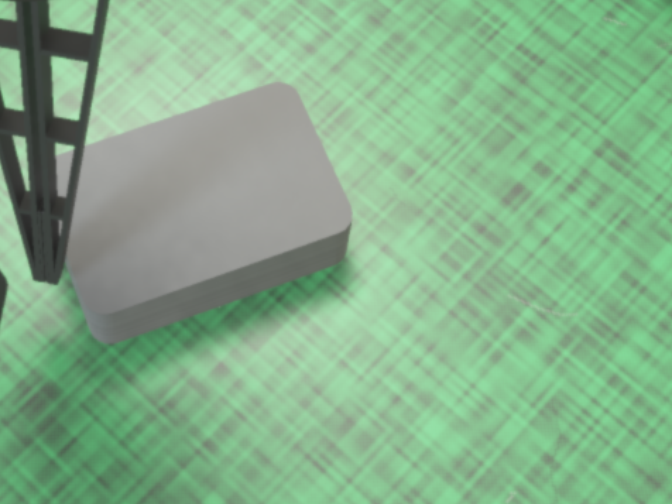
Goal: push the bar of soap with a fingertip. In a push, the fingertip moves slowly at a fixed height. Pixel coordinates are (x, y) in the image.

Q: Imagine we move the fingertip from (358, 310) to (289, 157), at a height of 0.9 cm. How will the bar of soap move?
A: It slides, and turns counterclockwise by about 40° (seen from above).
